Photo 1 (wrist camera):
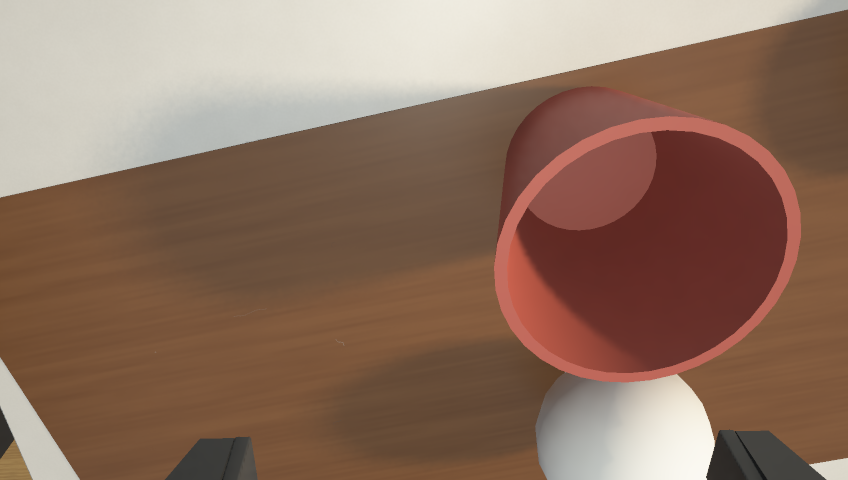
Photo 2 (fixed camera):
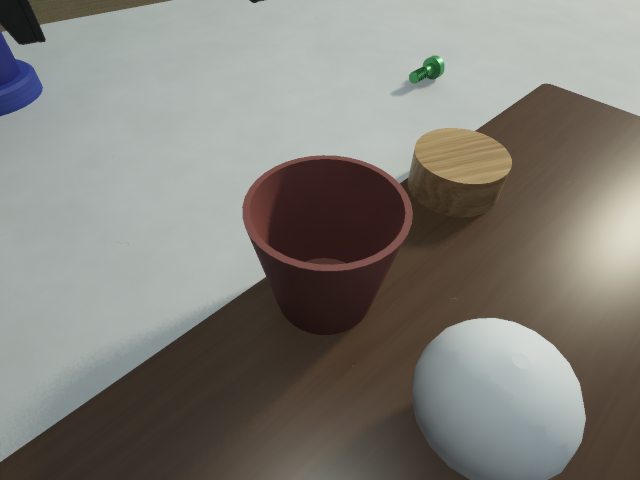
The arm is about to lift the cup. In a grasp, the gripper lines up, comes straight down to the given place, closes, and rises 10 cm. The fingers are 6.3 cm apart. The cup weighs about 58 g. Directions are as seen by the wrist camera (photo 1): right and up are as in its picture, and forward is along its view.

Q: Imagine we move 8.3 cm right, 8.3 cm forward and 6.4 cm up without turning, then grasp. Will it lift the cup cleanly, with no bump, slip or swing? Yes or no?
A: No

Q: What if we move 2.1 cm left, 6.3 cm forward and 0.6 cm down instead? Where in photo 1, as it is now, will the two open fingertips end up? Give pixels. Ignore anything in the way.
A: (234, 397) and (506, 393)
